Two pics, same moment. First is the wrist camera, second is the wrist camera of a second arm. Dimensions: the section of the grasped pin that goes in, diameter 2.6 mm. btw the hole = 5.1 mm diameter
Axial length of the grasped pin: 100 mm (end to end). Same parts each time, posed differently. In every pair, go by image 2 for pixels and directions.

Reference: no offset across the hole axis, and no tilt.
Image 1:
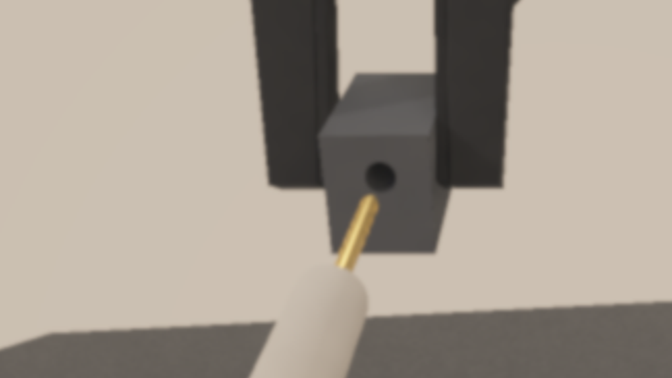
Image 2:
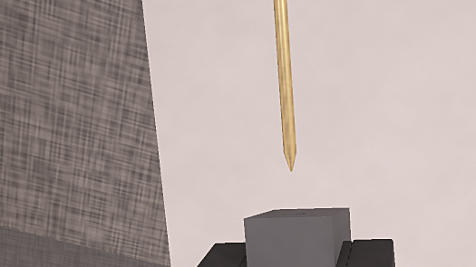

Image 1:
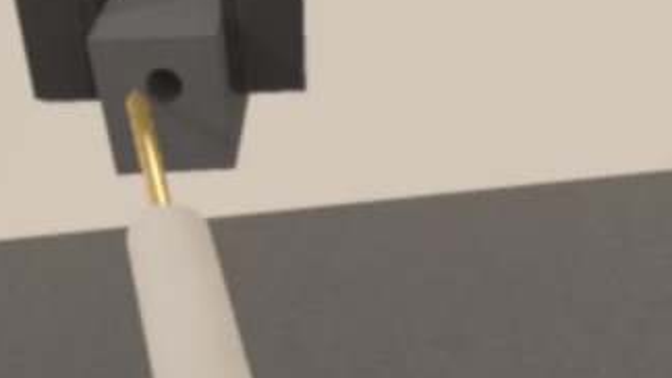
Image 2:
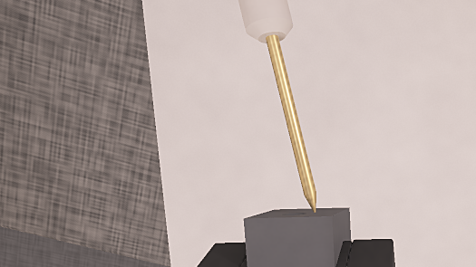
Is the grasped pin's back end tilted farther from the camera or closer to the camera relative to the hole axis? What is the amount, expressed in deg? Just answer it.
Farther, 10.5 degrees

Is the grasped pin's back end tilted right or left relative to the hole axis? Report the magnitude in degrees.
Left, 9.9 degrees

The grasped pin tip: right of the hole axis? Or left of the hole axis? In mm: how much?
Right, 4.2 mm

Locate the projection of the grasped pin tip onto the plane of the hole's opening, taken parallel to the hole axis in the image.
(314, 213)

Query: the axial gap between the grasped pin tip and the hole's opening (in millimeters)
0.2 mm

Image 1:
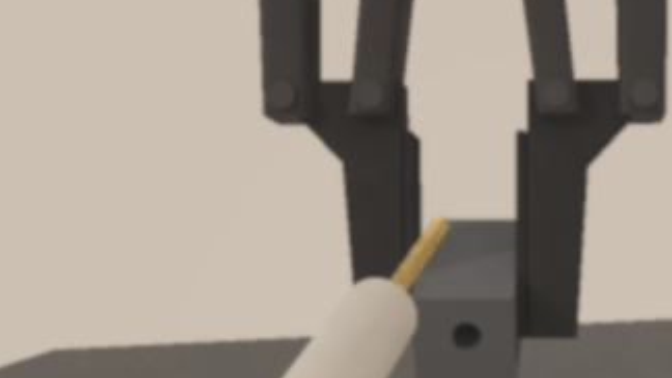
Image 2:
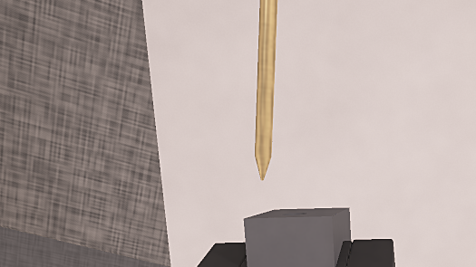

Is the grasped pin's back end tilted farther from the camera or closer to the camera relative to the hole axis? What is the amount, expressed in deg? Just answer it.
Closer, 3.6 degrees

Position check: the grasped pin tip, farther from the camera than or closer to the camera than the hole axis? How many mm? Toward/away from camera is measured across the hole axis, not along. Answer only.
Closer, 23.4 mm

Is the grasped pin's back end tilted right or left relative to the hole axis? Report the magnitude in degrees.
Right, 6.1 degrees

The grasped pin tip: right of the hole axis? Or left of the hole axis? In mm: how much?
Left, 5.2 mm

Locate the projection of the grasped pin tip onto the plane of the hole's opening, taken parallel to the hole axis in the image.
(265, 227)

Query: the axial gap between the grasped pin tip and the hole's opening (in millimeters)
7.8 mm

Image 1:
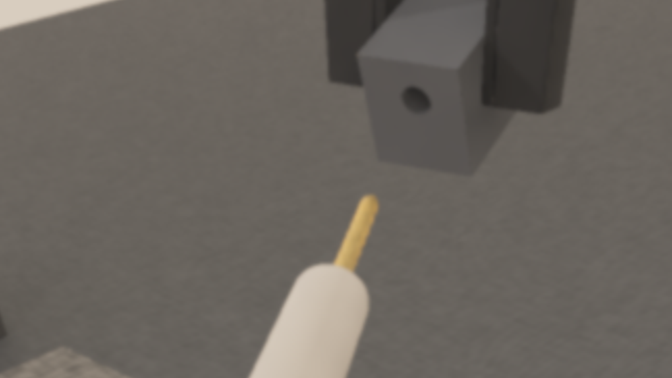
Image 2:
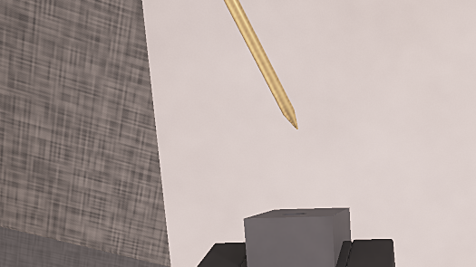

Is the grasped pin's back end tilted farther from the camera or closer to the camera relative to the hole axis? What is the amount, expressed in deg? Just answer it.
Closer, 12.0 degrees

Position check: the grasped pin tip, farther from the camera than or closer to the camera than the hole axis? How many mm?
Farther, 5.7 mm

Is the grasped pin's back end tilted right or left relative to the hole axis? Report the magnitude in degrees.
Left, 23.7 degrees

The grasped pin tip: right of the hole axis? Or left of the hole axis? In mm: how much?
Right, 1.8 mm

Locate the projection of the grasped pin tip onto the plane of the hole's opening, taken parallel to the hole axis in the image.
(302, 211)

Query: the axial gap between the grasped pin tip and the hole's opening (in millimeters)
17.7 mm
